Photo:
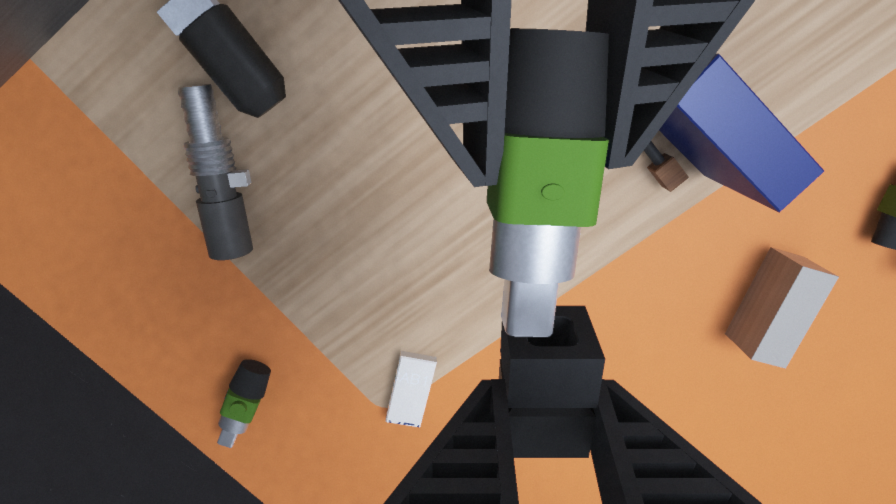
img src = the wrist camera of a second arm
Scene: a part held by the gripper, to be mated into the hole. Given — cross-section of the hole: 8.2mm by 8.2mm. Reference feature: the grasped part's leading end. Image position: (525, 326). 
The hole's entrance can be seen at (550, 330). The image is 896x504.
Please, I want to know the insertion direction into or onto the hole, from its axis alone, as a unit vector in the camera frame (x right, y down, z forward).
[0.00, 0.88, 0.48]

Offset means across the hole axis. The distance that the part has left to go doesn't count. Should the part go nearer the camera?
No

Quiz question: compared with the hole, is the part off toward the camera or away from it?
Toward it

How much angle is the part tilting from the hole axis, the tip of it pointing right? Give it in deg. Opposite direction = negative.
-1

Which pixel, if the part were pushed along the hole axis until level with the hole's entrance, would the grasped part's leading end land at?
(524, 342)

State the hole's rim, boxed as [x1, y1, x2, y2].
[523, 316, 579, 345]

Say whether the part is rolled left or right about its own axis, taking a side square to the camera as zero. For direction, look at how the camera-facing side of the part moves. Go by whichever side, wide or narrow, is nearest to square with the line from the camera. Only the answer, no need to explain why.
right

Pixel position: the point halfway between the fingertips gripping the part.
(541, 163)

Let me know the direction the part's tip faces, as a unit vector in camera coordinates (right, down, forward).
[-0.05, 0.94, 0.33]

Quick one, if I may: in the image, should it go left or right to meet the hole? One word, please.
right

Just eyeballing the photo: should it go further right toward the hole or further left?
It should go further right.

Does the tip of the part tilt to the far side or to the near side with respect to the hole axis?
near side

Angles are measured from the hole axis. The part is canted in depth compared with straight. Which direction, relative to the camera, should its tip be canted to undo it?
Away from the camera

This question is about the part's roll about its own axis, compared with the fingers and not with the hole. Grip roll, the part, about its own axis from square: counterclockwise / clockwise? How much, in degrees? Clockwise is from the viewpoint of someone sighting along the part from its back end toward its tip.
clockwise, 13 degrees
